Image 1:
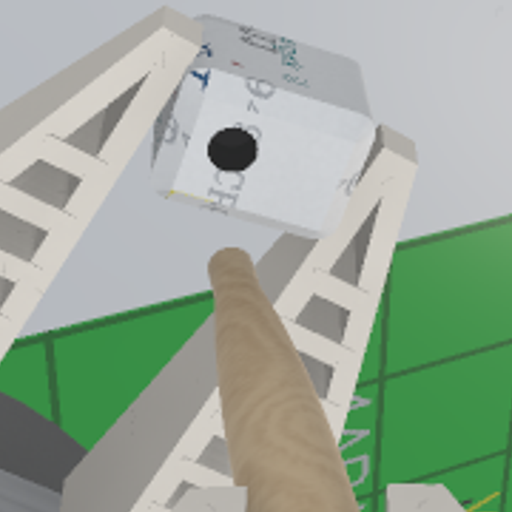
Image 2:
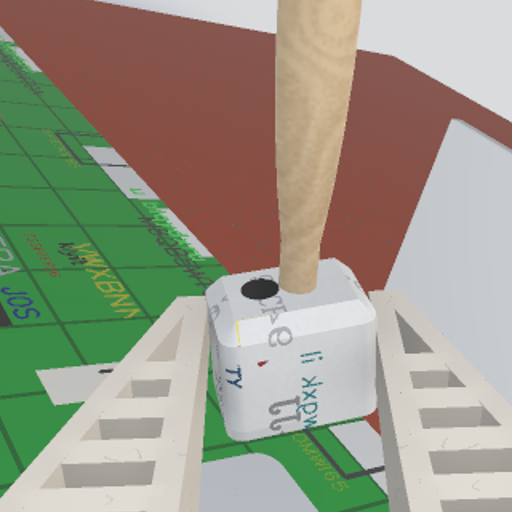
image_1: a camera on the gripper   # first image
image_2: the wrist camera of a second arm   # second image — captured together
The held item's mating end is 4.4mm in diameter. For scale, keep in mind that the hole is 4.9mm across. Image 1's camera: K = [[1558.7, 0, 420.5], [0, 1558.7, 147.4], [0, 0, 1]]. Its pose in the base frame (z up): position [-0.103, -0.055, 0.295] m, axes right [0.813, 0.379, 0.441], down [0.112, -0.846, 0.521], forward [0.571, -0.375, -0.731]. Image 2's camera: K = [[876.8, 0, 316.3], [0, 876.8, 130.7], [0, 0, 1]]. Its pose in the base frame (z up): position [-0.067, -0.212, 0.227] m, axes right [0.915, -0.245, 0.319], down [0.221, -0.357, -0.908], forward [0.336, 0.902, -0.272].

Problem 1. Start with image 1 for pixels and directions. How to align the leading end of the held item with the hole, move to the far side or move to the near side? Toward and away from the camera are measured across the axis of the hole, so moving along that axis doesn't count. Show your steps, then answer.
Image 1: tip at (229, 265), hole at (232, 150)
Image 2: tip at (297, 285), hole at (260, 289)
Let g be the gap along the axis, d the offset away from image 1's camera, and s the offset to the right in image 1
s ≈ -0.5 mm
In image 1 it looks 11.2 mm out along the axis: 0.45 g + 0.89 d = 11.2
In image 2 it looks 0.1 mm out along the axis: 0.85 g - 0.46 d + 0.26 s = 0.1
Solving: g = 5.6 mm, d = 9.8 mm
Answer: near side
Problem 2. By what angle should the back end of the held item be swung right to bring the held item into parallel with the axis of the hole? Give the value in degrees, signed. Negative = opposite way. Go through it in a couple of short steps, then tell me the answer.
Tip at (229, 265)
30 mm back along its center line: (283, 455)
If it were straight, that would be at (233, 459)
The difference has a component of 50.5 px right
At about 12.64 px/mm, that's 50.5 / 12.64 = 4.0 mm
Its back end leans asin(4.0 / 30) = 8° that way, so its tip points left
Answer: -8
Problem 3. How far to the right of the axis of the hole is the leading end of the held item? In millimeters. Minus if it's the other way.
-0.5
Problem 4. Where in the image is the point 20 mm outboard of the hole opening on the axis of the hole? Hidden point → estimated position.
(235, 254)
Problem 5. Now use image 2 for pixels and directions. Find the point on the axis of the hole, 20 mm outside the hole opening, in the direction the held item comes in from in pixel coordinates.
(250, 142)
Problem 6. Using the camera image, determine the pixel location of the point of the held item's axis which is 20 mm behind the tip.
(310, 118)
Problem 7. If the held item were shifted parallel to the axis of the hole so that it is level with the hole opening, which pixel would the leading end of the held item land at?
(299, 326)
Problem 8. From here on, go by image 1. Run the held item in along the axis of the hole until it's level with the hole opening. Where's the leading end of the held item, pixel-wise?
(229, 237)
